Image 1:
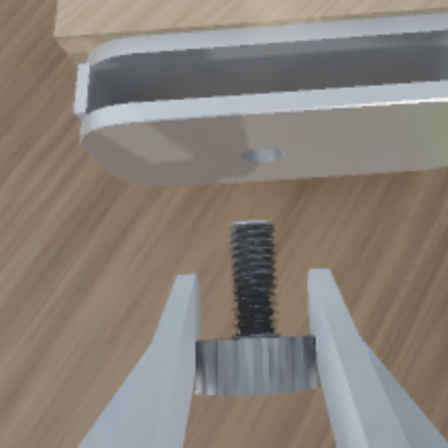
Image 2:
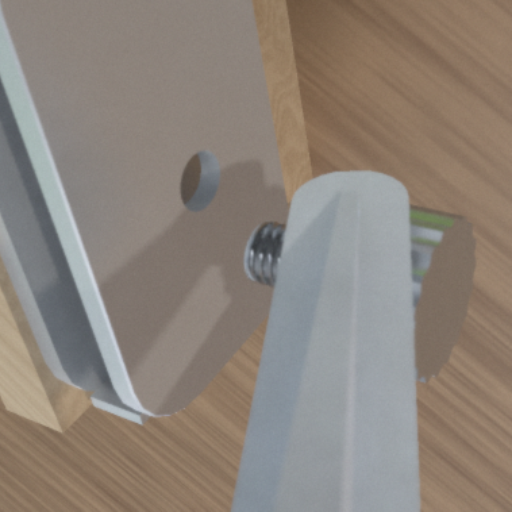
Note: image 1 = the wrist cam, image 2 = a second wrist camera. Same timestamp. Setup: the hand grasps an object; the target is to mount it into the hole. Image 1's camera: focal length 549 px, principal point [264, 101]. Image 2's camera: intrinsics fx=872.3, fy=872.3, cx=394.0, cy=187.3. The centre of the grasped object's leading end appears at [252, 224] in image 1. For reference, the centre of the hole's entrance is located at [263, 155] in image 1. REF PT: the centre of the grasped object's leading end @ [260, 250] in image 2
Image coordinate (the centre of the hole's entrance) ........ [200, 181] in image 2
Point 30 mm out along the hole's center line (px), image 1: [268, 262]
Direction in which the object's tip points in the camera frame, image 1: [-0.04, -0.92, 0.38]
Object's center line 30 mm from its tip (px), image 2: [407, 288]
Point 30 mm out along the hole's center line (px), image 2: [327, 211]
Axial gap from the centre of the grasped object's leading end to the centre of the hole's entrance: 21.9 mm
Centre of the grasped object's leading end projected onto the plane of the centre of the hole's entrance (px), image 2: [167, 225]
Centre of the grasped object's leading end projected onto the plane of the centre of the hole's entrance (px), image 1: [248, 142]
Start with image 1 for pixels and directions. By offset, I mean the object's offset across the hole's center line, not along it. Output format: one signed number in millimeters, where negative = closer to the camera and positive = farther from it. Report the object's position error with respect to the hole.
-11.6
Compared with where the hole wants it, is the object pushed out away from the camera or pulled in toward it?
Pulled in
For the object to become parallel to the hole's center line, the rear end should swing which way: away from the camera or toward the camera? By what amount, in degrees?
Toward, 1.2°
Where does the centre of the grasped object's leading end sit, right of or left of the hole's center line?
Left
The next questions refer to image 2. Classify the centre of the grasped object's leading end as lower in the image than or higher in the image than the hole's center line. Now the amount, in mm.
Lower, 10.3 mm
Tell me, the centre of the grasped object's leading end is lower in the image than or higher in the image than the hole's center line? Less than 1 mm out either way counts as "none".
Lower
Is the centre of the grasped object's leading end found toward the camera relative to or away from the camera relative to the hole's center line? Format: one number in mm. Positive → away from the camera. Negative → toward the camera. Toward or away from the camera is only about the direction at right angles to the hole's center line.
-6.6
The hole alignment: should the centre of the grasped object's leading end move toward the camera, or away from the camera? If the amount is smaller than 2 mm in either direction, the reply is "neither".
Away
